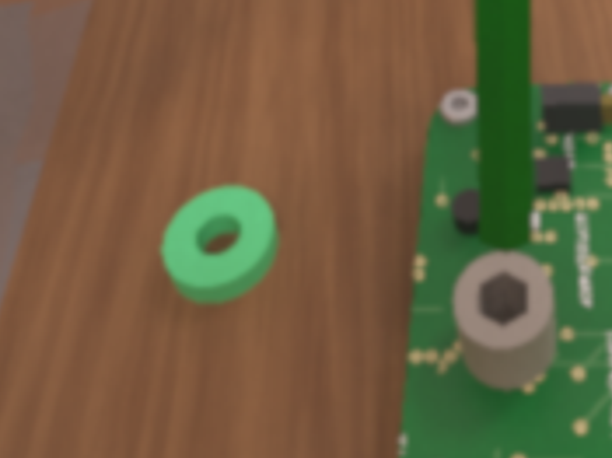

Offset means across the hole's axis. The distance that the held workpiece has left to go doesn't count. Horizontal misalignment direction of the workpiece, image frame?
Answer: right

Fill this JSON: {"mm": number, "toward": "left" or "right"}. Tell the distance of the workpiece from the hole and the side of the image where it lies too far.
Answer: {"mm": 1.4, "toward": "right"}

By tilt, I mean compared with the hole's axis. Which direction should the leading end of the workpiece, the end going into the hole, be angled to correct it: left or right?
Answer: right

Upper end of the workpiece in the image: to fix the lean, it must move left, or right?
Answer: left

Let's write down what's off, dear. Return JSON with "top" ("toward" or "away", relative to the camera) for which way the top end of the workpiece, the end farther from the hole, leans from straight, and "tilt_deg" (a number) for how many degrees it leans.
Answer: {"top": "away", "tilt_deg": 11}

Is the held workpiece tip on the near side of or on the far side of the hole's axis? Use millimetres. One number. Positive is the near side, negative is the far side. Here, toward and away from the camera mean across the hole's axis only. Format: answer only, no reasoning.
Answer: 3.3
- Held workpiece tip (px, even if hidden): (506, 233)
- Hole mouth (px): (503, 298)
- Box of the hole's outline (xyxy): [477, 272, 528, 325]
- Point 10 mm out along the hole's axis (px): (497, 254)
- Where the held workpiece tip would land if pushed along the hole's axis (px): (516, 319)
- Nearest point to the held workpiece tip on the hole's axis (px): (492, 211)
